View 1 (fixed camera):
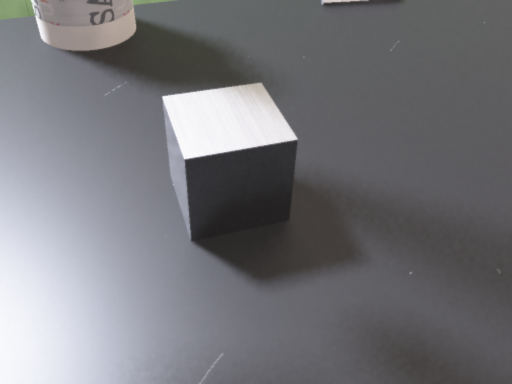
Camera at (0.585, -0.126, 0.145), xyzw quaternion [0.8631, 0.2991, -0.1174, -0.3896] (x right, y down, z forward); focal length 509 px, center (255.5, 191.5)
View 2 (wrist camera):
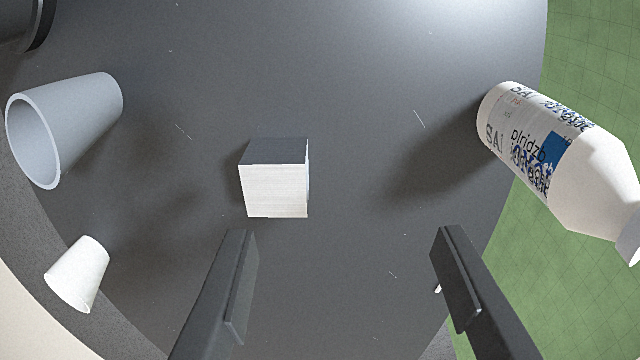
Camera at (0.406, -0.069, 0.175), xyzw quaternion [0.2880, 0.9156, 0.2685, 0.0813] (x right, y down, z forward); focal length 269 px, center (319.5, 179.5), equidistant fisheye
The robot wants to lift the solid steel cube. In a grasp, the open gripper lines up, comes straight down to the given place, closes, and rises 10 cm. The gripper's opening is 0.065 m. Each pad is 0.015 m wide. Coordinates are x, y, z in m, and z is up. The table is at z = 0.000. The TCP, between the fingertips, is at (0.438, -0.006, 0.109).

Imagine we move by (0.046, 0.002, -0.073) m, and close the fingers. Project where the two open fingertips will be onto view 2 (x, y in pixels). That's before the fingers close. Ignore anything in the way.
(228, 191) and (328, 191)

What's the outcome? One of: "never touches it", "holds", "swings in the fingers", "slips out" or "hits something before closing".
holds
